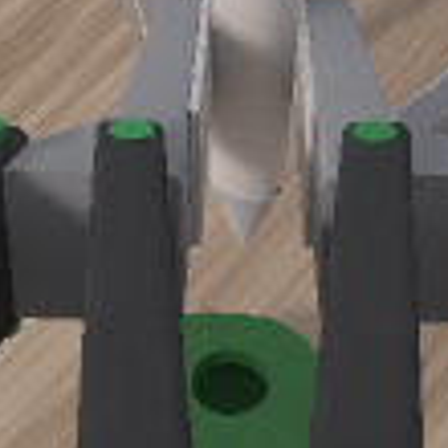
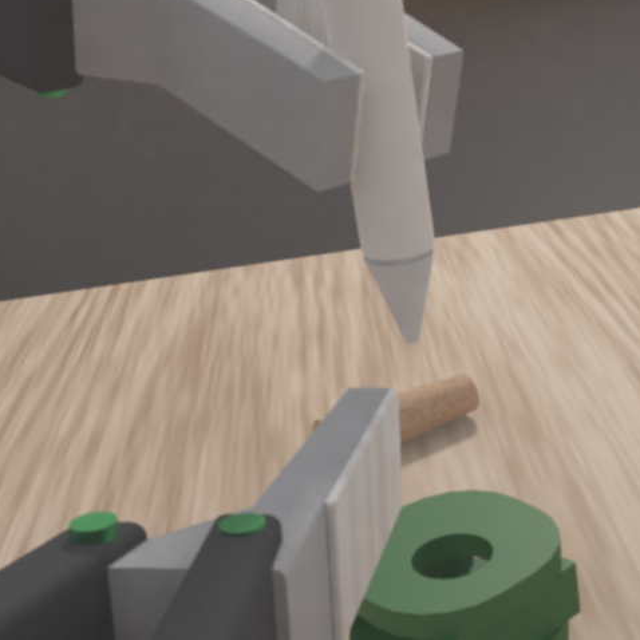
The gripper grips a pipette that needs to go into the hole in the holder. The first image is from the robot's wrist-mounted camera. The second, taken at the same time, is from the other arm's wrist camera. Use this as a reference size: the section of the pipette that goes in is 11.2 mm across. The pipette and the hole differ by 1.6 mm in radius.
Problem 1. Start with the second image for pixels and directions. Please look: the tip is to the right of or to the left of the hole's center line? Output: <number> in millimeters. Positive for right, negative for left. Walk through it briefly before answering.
Tip at (412, 340), hole at (452, 555)
Gap along the axis ≈ 42.2 mm
Pushed straight in, it lands at (444, 563)
Its miss has a component of 9.3 px left
Scale that way ≈ 5.78 px/mm
Offset = 9.3 / 5.78 = 1.6 mm
Answer: -1.6
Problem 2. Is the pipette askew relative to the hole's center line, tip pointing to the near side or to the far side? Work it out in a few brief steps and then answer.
Tip at (412, 340)
50 mm back along its center line: (366, 33)
If it were straight, that would be at (368, 30)
The difference has a component of 2.0 px to the near side
At about 0.85 px/mm, that's 2.0 / 0.85 = 2.4 mm
Its rear end leans asin(2.4 / 50) = 3° that way, so its tip points to the far side
Answer: far side
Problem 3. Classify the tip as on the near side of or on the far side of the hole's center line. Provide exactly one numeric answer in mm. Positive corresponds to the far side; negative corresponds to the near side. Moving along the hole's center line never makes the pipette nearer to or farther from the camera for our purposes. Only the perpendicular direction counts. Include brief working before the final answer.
The second image: tip at (412, 340), hole at (452, 555)
The first image: tip at (244, 241), hole at (230, 381)
Let g be the gap along the axis, d the offset away from the second image's camera, and s the offset to the right in the second image
s ≈ -1.6 mm
In the second image it looks 34.9 mm out along the axis: 0.85 g + 0.53 d = 34.9
In the first image it looks 22.4 mm out along the axis: 0.52 g - 0.66 d + 0.54 s = 22.4
Solving: g = 42.3 mm, d = -1.9 mm
Answer: -1.9
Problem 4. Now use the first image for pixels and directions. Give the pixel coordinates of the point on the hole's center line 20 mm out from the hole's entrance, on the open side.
(229, 322)
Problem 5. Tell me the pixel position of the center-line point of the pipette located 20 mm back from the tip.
(248, 154)
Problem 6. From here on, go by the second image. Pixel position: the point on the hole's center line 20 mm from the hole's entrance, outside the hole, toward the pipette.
(438, 454)
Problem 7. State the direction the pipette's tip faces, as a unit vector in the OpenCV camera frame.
[0.07, 0.92, 0.38]
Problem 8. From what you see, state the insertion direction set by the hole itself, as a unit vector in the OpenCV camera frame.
[0.07, 0.94, 0.34]
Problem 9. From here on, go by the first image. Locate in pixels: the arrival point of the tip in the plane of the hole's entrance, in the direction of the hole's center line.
(243, 379)
